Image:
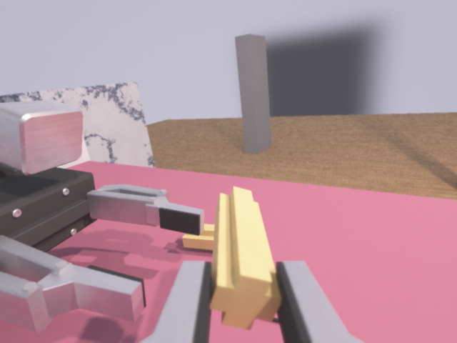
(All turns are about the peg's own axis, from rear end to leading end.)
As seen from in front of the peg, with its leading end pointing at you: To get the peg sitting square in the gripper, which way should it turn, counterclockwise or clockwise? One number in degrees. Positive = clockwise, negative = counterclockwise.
16

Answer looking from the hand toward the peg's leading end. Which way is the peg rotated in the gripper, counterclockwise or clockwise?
Clockwise

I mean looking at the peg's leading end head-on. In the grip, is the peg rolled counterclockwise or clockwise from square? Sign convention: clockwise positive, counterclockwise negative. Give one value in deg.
-16

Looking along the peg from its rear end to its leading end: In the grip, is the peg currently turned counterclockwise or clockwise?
Clockwise
